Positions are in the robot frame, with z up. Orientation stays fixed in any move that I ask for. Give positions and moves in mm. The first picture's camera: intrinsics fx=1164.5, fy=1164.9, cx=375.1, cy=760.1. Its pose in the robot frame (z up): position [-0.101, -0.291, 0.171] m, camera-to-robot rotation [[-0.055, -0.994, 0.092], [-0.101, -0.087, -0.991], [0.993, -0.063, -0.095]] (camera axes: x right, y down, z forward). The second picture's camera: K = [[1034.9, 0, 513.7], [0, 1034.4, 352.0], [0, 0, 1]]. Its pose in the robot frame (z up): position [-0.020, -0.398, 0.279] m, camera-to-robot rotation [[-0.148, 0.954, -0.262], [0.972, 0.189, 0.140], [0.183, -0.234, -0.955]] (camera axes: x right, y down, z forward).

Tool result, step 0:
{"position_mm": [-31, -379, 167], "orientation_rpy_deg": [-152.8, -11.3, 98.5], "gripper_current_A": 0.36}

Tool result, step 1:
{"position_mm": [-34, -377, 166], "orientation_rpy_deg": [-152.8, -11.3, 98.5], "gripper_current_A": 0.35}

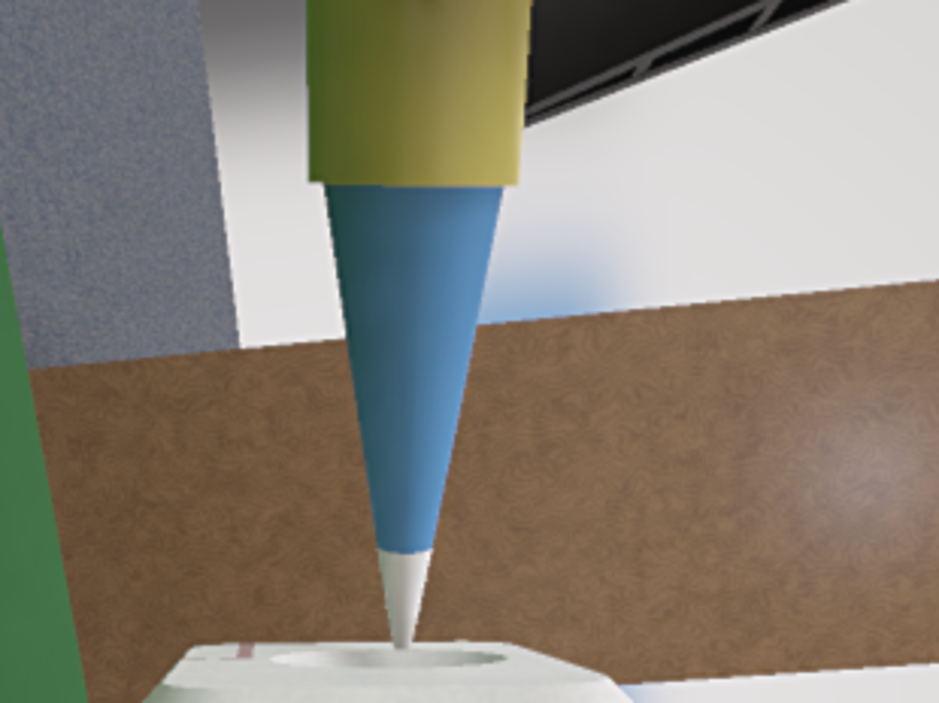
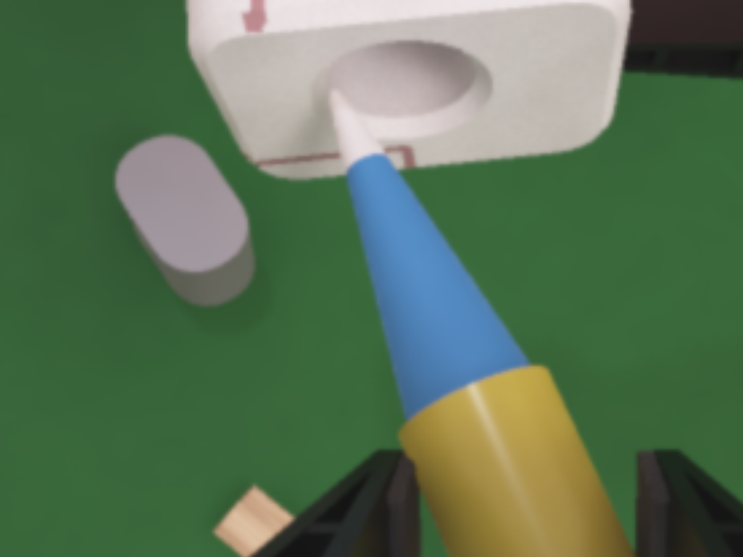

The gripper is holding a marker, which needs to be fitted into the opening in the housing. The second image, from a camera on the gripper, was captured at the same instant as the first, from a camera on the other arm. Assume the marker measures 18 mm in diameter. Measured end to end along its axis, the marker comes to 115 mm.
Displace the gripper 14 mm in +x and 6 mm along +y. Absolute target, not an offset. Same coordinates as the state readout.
[-20, -371, 166]
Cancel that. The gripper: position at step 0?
[-31, -379, 167]
